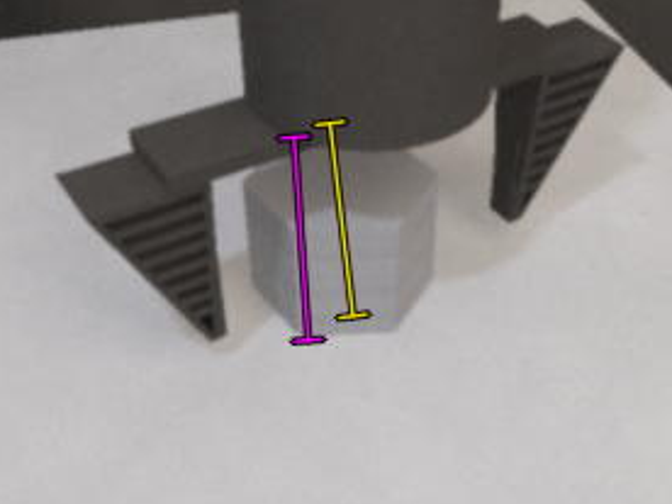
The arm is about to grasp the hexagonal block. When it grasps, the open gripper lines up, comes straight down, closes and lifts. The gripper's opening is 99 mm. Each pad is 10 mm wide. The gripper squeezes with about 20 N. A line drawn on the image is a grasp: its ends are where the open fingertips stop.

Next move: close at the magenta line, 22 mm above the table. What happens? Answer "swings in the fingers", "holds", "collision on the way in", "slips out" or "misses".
holds
